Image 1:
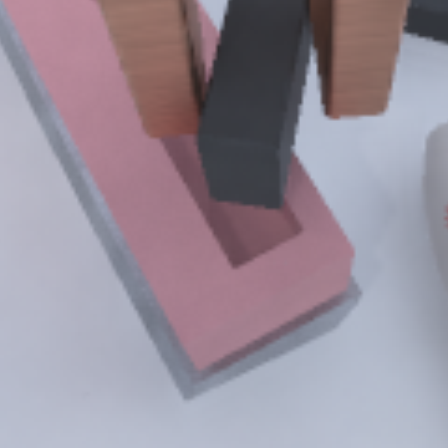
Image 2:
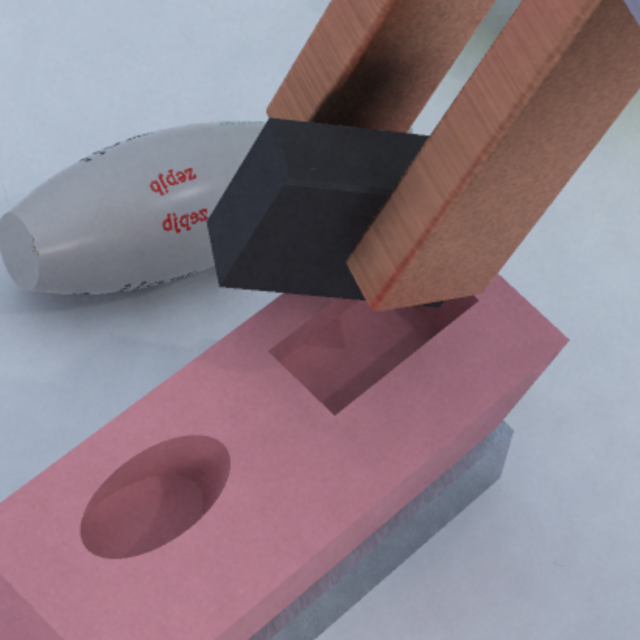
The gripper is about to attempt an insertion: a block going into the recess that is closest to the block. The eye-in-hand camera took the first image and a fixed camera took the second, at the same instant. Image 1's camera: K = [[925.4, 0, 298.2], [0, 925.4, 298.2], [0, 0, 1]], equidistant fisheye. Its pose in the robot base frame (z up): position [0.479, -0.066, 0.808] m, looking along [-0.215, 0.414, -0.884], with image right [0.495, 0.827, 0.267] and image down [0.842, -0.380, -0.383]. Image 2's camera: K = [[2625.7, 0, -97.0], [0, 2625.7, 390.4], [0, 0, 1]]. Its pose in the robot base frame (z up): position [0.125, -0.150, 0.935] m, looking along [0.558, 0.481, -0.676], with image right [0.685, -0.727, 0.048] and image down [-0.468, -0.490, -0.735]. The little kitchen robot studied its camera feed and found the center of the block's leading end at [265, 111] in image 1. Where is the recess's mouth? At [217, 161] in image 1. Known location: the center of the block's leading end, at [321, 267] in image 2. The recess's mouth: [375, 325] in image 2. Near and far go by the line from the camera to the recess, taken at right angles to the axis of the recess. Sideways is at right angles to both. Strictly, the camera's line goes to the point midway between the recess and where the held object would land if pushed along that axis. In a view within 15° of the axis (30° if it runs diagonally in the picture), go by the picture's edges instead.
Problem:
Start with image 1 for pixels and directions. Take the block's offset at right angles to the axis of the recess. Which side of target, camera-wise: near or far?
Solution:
Far.
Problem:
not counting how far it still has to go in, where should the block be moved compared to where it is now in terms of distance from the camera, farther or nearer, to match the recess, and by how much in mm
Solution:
nearer, 6.9 mm
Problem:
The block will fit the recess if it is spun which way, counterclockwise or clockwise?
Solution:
counterclockwise
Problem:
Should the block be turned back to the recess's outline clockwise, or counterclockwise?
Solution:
counterclockwise
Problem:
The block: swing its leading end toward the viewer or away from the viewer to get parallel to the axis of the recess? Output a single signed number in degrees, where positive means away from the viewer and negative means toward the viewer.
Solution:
0
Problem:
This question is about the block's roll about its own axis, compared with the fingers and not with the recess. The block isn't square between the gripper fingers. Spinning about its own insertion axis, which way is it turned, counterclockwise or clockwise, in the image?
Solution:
clockwise
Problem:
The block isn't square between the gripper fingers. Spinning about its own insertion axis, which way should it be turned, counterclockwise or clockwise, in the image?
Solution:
counterclockwise
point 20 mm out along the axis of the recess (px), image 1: [207, 114]
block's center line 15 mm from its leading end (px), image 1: [262, 72]
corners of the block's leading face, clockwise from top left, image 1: [253, 23], [311, 31], [278, 207], [215, 197]
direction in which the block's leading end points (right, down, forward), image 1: [0.00, 0.25, 0.97]
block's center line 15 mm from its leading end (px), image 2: [360, 210]
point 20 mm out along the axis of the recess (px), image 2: [429, 250]
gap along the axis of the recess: 4.0 mm
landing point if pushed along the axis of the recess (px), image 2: [311, 282]
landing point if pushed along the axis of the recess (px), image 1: [266, 120]
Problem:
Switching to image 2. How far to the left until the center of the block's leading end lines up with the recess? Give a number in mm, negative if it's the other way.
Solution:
-12.2
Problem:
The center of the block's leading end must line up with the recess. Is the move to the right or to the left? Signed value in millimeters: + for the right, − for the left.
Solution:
12.2
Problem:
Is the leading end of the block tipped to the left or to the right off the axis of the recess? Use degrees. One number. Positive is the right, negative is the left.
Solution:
0
